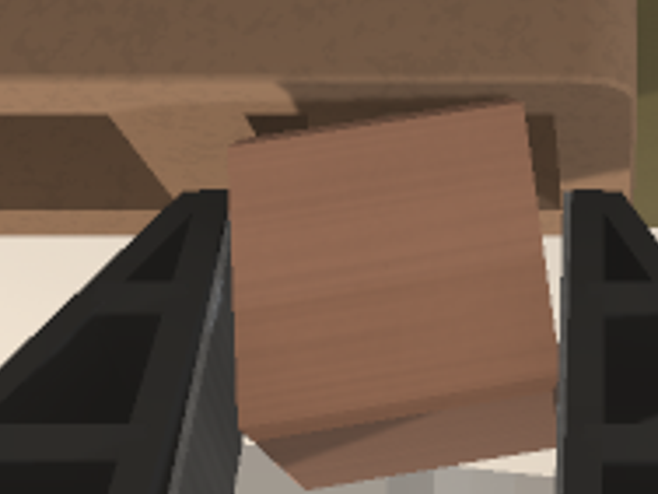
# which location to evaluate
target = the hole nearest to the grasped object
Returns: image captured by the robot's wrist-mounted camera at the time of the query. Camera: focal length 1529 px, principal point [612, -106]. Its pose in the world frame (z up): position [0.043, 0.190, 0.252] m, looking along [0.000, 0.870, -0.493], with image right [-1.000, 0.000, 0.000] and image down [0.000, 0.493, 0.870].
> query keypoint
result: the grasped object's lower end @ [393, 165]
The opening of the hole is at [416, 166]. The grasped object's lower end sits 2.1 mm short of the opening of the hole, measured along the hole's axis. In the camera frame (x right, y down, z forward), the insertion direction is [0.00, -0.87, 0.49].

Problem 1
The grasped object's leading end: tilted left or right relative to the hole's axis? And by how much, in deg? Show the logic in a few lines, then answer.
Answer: Leading end at [393, 165]
20 mm back along its center line: [414, 382]
If it were straight, that would be at [377, 386]
The difference has a component of 36.5 px right
At about 11.61 px/mm, that's 36.5 / 11.61 = 3.1 mm
Its rear end leans asin(3.1 / 20) = 9° that way, so its leading end points left
So: 9 degrees left
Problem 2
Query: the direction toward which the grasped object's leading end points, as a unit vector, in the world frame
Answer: [0.16, 0.01, -0.99]
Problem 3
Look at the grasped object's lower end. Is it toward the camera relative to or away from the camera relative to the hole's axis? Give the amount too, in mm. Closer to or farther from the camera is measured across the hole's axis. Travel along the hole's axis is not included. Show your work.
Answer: Leading end at [393, 165], hole at [416, 166]
Gap along the axis ≈ 2.1 mm
Pushed straight in, it lands at [395, 143]
Its miss has a component of 21.5 px toward the camera
Scale that way ≈ 3.58 px/mm
Offset = 21.5 / 3.58 = 6.0 mm
So: 6.0 mm toward
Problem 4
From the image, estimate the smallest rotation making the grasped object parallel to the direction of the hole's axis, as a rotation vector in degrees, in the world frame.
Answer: [-1, 9, 0]
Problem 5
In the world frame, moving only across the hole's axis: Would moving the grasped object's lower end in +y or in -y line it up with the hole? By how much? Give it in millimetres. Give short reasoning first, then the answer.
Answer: Move right ≈ 2.1 mm, along [-0.99, 0.14, 0.00]
Move away from the camera ≈ 6.0 mm, along [0.14, 0.99, 0.00]
y: 2.1 × 0.14 + 6.0 × 0.99 = 6.2 mm
So: 6.2 mm +y
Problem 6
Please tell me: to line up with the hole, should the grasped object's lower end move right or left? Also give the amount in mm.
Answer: 2.1 mm right
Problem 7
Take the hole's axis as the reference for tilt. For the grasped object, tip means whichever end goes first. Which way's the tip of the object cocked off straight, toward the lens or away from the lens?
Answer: Away
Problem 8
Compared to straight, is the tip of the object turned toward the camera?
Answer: No
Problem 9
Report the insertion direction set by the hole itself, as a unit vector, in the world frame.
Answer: [0.00, 0.00, -1.00]
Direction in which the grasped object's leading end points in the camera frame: [-0.16, -0.85, 0.49]
